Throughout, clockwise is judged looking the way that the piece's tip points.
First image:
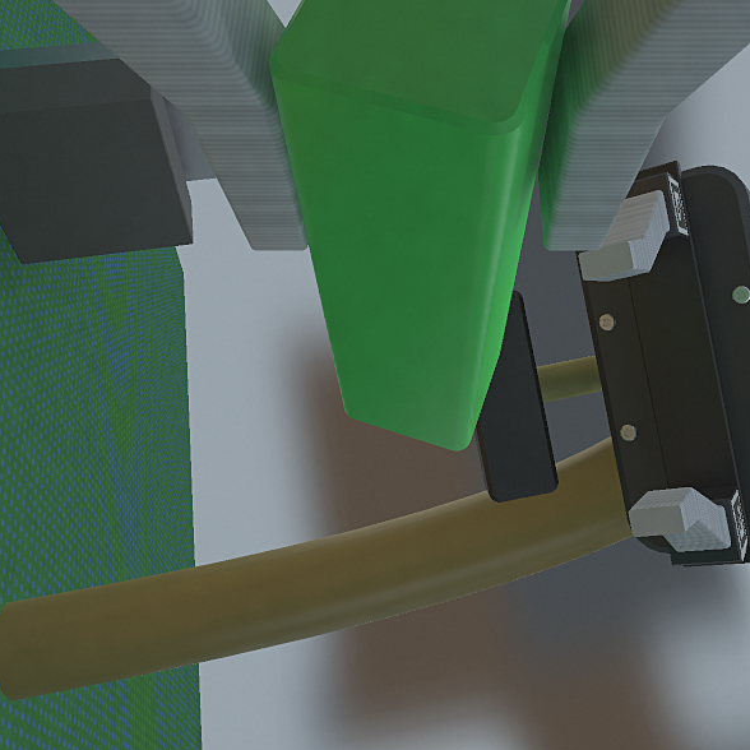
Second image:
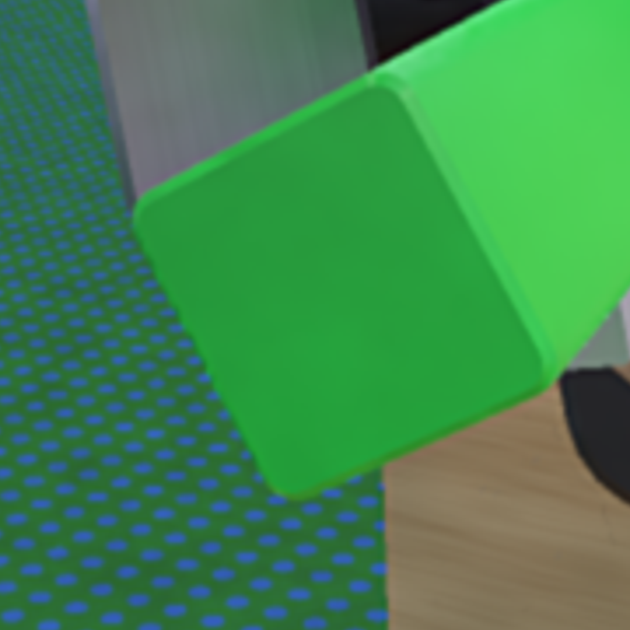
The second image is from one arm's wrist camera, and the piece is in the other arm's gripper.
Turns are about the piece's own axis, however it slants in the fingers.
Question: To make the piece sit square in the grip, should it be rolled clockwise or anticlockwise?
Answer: Anticlockwise
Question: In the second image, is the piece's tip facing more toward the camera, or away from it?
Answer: Toward
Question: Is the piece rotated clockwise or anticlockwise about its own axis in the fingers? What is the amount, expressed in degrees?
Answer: Clockwise, 18.6°
